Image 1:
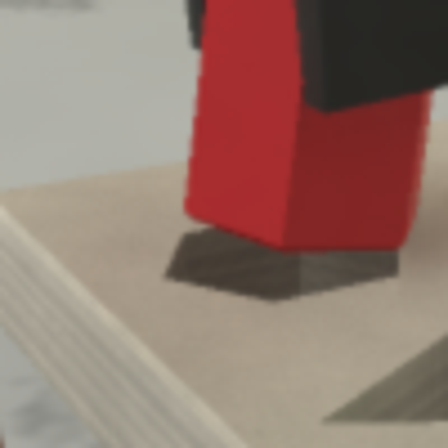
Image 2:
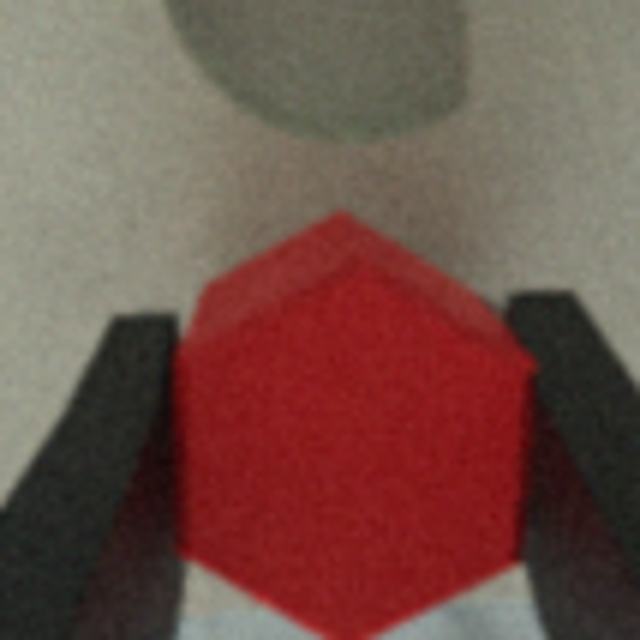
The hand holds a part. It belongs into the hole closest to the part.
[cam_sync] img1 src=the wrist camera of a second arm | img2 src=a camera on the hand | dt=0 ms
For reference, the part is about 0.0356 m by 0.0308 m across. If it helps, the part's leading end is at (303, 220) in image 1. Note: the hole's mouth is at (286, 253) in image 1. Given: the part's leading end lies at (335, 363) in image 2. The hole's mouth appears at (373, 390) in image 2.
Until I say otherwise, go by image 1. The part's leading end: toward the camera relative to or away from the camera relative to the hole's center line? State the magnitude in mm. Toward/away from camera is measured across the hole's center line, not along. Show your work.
Image 1: leading end at (303, 220), hole at (286, 253)
Image 2: leading end at (335, 363), hole at (373, 390)
Let g be the gap along the axis, d the offset away from image 1's camera, and s the offset to the right in image 1
s ≈ 2.5 mm
In image 1 it looks 4.6 mm out along the axis: 0.94 g + 0.34 d = 4.6
In image 2 it looks -3.9 mm across the axis (right is positive): -0.88 d + 0.48 s = -3.9
Solving: g = 2.8 mm, d = 5.8 mm
Final answer: 5.8 mm away

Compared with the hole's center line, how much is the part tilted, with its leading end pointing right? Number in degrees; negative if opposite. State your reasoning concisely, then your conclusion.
Leading end at (303, 220)
10 mm back along its center line: (311, 153)
If it were straight, that would be at (301, 153)
The difference has a component of 10.4 px right
At about 7.1 px/mm, that's 10.4 / 7.1 = 1.5 mm
Its tail end leans asin(1.5 / 10) = 9° that way, so its leading end points left
Final answer: -9

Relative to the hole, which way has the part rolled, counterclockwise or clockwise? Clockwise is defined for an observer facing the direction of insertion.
clockwise

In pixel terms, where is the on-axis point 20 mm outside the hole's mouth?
(282, 116)

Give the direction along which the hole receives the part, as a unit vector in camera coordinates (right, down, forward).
[0.00, 0.97, 0.25]

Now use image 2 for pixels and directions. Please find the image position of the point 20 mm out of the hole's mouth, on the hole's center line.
(381, 457)

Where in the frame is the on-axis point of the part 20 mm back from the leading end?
(341, 399)

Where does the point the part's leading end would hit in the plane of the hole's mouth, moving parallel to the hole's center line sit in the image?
(334, 355)

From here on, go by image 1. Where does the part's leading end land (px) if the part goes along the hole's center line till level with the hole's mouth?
(303, 239)

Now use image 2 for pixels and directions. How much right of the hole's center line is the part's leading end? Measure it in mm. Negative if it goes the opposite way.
-4.1

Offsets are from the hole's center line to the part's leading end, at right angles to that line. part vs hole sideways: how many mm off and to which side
4.1 mm, left
